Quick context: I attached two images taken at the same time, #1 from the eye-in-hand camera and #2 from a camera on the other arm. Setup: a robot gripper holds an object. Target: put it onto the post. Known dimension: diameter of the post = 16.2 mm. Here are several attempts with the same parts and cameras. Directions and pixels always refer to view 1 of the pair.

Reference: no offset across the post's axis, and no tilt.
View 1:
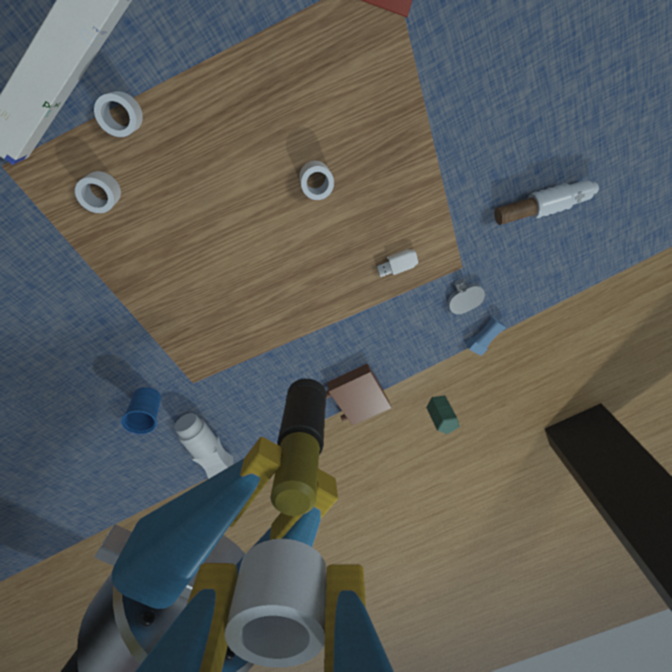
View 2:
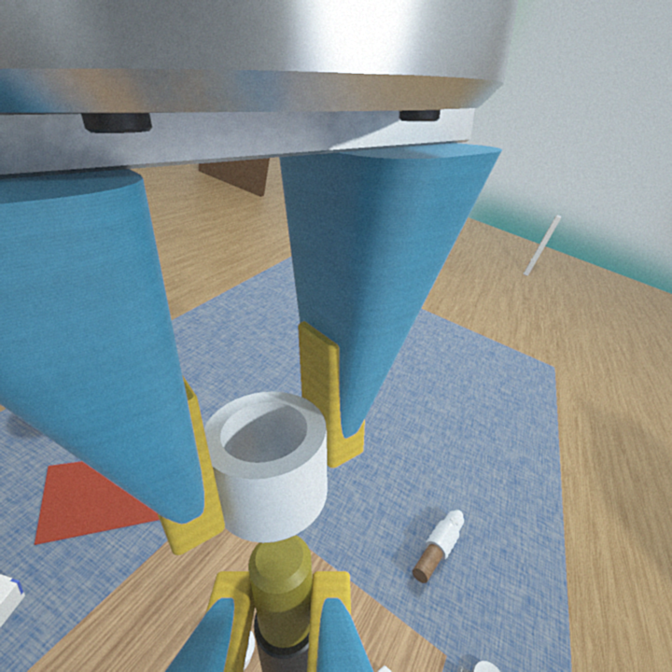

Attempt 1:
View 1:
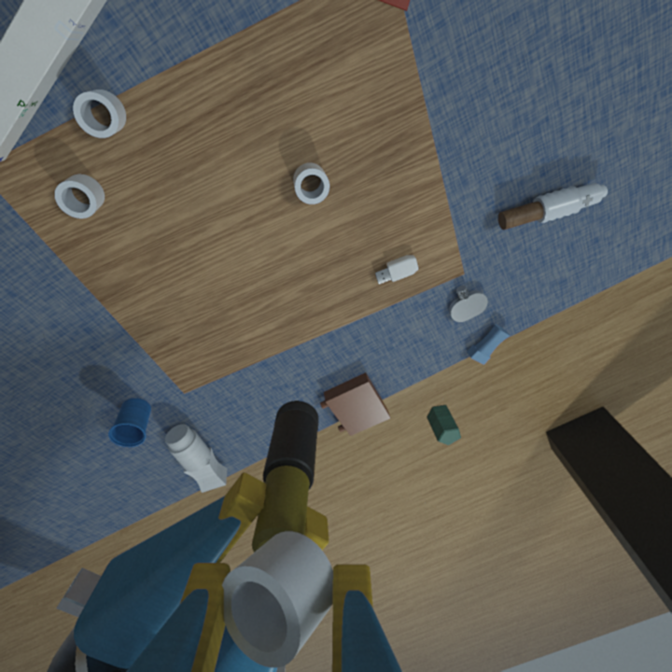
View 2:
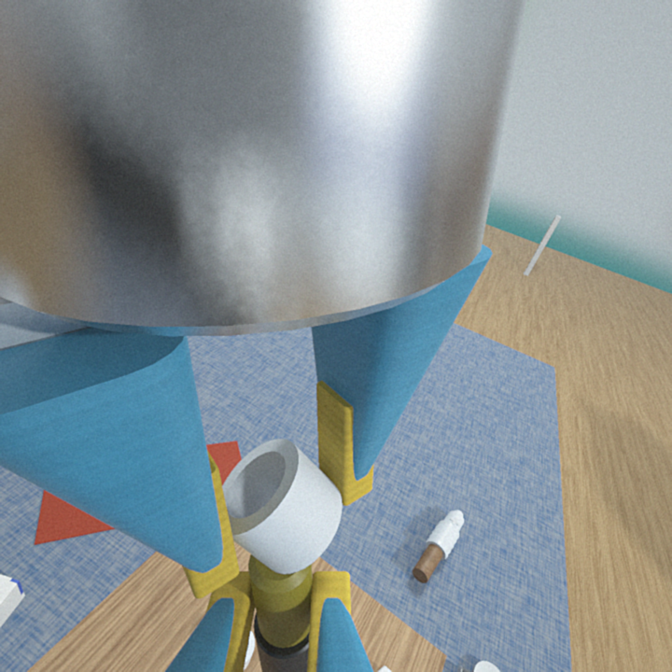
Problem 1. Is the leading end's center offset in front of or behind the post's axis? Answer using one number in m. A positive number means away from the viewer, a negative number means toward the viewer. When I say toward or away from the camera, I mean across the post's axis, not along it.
-0.0012

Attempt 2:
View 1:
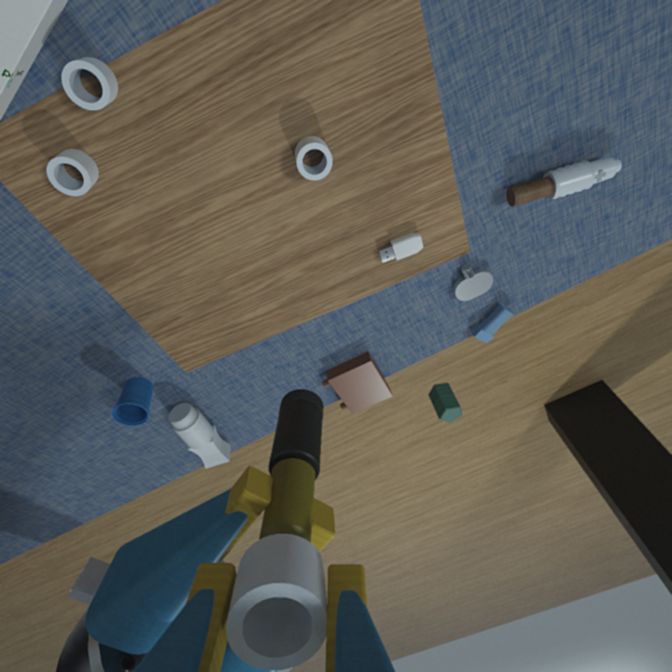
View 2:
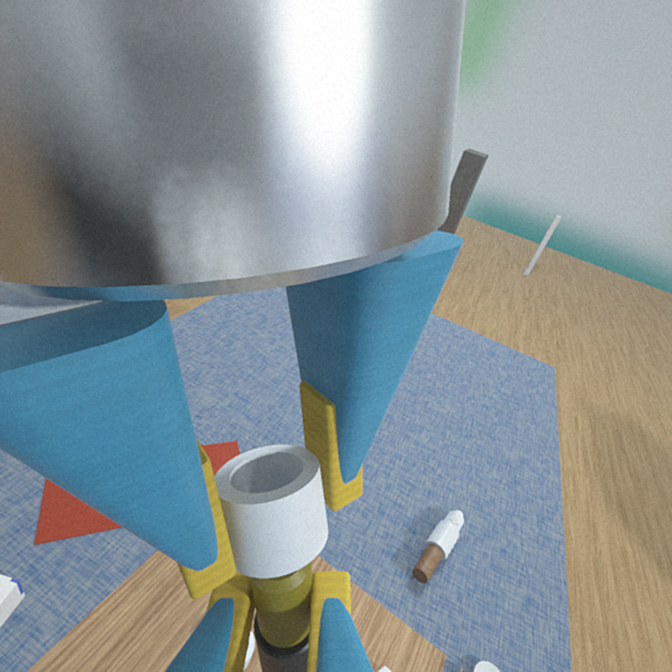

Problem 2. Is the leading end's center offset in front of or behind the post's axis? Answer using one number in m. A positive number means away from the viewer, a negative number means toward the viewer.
0.0002
